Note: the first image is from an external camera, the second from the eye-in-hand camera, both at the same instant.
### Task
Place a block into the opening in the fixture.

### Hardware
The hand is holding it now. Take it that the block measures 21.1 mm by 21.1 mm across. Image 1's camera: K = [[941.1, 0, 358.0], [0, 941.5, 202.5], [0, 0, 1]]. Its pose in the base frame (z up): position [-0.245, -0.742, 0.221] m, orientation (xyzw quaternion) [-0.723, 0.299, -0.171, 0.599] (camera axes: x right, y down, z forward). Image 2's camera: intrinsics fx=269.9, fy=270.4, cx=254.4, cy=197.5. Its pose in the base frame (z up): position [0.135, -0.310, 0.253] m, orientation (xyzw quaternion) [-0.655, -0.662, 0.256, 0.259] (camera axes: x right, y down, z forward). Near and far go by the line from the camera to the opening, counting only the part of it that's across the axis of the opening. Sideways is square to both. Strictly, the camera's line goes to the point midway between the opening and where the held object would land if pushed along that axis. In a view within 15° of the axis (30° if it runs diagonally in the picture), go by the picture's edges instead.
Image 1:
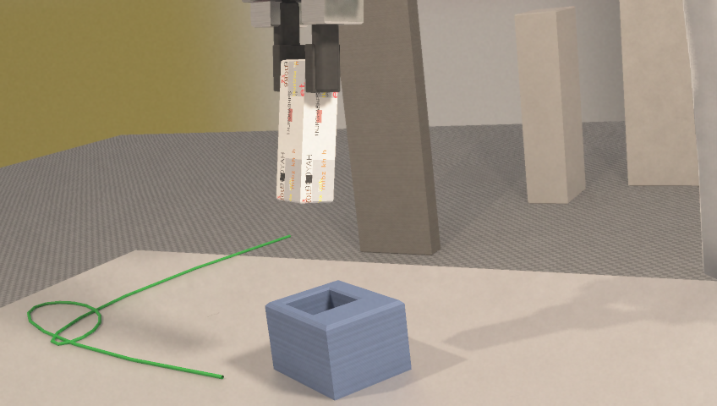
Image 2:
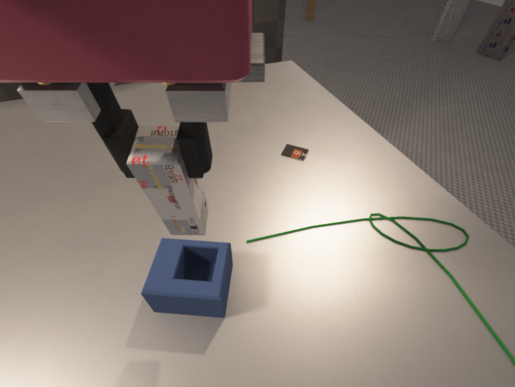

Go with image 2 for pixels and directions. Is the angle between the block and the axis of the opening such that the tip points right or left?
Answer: right
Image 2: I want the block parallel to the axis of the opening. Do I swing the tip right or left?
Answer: left
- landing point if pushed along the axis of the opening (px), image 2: (202, 262)
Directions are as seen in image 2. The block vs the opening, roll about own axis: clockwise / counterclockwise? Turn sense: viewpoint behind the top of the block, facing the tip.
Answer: counterclockwise
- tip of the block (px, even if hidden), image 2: (190, 220)
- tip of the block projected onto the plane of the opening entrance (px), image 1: (317, 299)
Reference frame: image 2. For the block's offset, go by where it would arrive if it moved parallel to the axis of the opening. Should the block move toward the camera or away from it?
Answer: away
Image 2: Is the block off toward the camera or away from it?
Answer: toward
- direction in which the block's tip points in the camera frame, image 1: [-0.04, 1.00, 0.09]
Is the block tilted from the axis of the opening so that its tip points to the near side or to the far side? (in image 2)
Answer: far side
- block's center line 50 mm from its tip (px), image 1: (308, 104)
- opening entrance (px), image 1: (321, 300)
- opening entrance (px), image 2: (197, 262)
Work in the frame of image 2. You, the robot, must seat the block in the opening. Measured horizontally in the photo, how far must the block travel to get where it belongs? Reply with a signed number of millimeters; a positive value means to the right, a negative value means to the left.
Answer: -3.7 mm
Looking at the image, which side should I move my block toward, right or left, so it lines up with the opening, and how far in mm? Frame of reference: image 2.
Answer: Left, 3.7 mm
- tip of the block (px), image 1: (304, 201)
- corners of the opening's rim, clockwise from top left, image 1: (284, 302), (328, 287), (359, 298), (313, 314)
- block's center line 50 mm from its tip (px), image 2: (171, 174)
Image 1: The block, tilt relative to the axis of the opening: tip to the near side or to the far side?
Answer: near side
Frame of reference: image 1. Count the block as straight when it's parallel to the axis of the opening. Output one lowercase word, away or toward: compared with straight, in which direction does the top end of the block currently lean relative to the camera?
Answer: away
